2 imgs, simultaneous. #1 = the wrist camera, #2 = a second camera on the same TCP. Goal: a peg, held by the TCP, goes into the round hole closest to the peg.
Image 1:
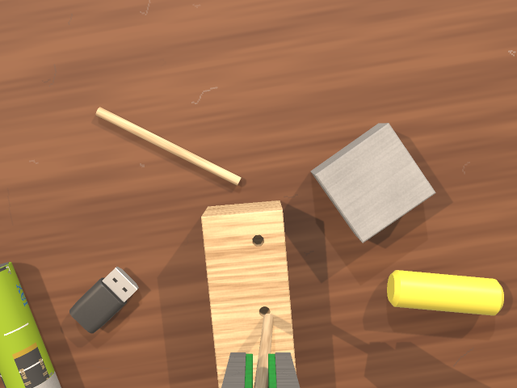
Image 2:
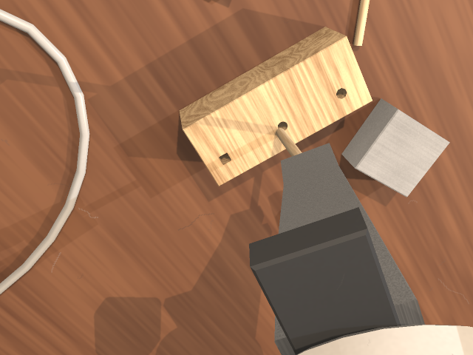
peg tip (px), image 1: (268, 318)
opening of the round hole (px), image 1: (264, 312)
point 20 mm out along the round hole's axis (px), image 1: (265, 330)
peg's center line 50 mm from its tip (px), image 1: (262, 375)
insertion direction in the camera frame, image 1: [0.00, -0.13, 0.99]
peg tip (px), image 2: (280, 132)
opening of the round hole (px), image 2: (282, 126)
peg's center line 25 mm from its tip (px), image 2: (293, 150)
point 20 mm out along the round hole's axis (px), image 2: (294, 142)
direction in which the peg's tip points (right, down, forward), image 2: [-0.13, -0.38, 0.92]
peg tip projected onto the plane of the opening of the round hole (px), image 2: (279, 131)
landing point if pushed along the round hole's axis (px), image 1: (268, 317)
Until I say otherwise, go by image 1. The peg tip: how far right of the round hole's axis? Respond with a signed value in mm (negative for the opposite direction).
1
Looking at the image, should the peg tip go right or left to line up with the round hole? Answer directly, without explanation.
left
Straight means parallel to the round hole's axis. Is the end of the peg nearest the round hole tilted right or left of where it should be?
right
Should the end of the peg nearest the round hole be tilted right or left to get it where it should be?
left
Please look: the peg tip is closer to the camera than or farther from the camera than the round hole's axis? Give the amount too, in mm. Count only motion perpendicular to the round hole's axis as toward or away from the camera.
farther, 2 mm
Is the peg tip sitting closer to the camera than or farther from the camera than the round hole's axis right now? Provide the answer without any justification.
farther
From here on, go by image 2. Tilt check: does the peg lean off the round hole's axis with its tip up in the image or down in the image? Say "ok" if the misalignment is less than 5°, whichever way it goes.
ok
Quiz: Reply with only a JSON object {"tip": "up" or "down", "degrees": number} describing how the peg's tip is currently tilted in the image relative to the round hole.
{"tip": "down", "degrees": 3}
